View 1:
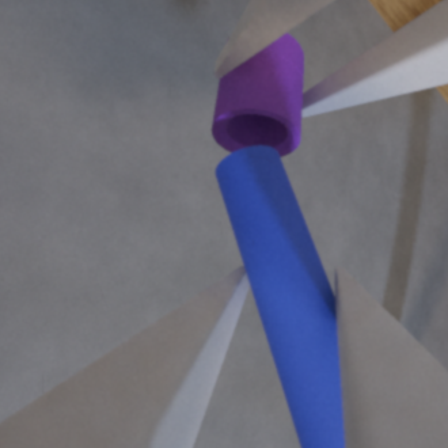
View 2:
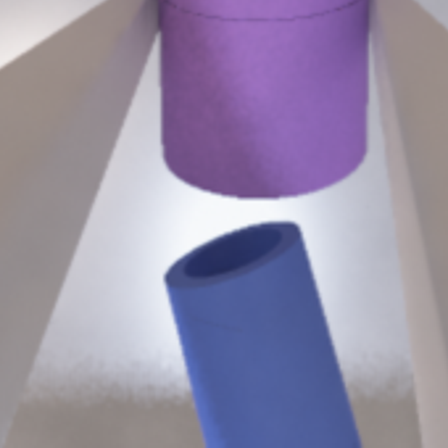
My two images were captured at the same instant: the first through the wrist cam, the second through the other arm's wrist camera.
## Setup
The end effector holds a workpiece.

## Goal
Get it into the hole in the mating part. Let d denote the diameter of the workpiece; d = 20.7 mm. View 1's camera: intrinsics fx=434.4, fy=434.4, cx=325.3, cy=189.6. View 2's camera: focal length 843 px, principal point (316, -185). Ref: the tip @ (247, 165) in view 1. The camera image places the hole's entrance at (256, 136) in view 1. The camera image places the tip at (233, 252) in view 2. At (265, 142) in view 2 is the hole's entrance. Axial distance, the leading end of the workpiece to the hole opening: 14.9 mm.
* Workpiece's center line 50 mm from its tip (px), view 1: (302, 319)
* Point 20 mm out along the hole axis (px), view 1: (251, 188)
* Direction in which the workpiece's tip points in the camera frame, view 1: [-0.36, -0.84, 0.40]
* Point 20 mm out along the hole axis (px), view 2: (266, 268)
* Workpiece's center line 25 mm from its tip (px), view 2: (281, 431)
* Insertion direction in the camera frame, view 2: [0.00, -0.99, -0.12]
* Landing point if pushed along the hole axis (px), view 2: (231, 154)
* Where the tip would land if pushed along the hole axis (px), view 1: (252, 126)
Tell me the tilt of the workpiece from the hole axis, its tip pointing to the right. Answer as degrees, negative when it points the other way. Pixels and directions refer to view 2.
-15
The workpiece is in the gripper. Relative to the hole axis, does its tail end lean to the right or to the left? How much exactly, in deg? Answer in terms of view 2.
Right, 15 degrees
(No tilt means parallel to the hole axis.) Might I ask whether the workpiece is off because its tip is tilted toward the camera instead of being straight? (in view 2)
No
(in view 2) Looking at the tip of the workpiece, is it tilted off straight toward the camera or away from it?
Away
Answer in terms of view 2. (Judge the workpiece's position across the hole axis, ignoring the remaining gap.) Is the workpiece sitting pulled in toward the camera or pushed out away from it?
Pulled in toward the camera, 3.2 mm.
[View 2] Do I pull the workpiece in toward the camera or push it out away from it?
Push it out away from the camera, 3.2 mm.
